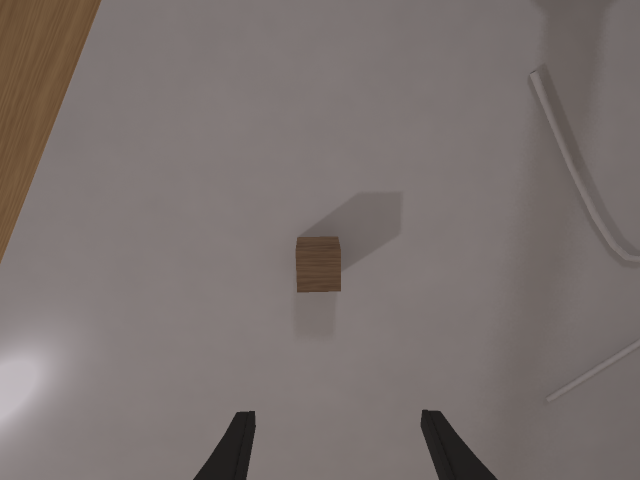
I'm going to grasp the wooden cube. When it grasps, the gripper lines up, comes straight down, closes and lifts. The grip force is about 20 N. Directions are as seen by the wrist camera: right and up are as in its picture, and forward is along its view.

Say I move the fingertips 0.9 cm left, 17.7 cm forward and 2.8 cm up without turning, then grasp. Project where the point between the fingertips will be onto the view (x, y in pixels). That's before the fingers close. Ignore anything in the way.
(317, 285)

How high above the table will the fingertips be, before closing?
1.8 cm

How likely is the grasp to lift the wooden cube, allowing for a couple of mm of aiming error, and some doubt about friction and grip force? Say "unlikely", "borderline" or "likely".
borderline

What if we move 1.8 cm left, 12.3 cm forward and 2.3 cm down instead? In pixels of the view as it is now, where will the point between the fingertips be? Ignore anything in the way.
(303, 368)

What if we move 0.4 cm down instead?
(338, 427)
